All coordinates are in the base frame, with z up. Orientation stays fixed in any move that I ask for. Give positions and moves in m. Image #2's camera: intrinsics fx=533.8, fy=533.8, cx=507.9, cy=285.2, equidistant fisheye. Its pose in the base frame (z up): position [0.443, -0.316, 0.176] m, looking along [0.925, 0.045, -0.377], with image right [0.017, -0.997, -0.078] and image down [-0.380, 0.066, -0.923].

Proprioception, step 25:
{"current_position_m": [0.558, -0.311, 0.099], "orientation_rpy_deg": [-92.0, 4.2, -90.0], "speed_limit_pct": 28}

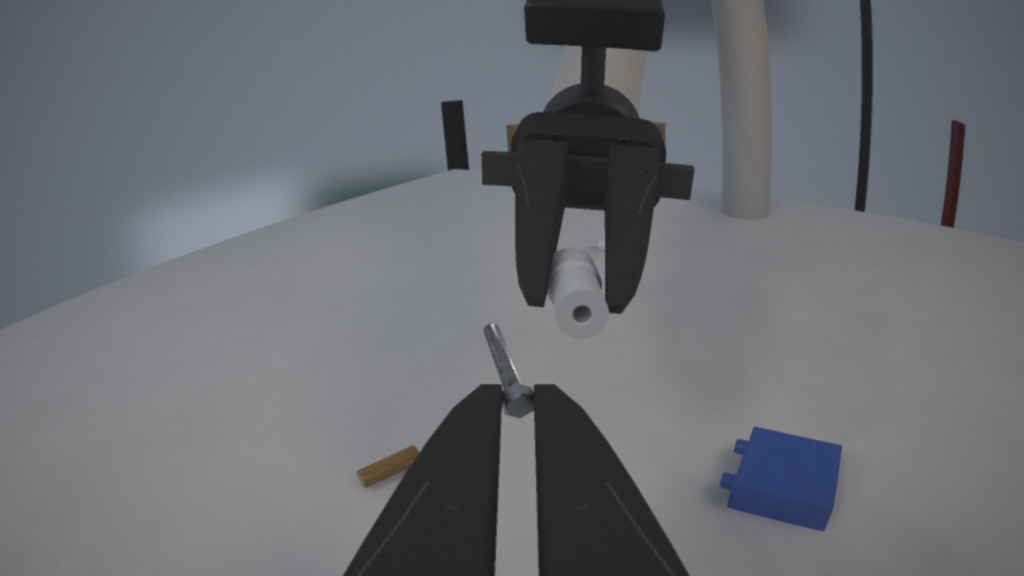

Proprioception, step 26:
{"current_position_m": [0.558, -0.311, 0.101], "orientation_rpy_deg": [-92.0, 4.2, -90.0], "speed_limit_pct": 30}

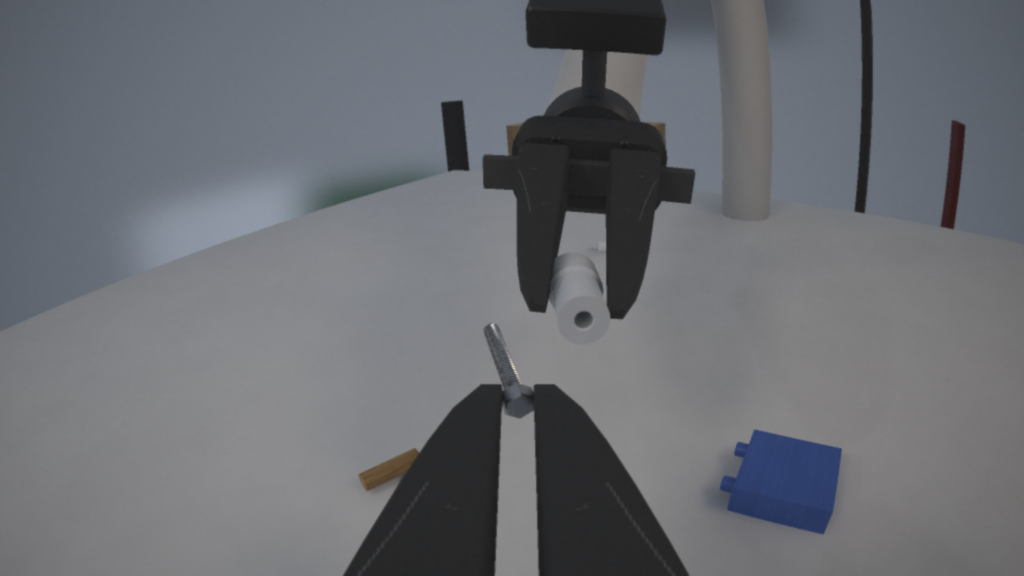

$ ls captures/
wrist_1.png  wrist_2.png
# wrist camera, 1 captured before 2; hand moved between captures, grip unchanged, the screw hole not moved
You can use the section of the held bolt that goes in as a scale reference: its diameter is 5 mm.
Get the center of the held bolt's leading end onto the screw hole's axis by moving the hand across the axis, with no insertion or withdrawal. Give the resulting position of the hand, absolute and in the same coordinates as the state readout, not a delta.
[0.558, -0.340, 0.100]

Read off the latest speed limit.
30%
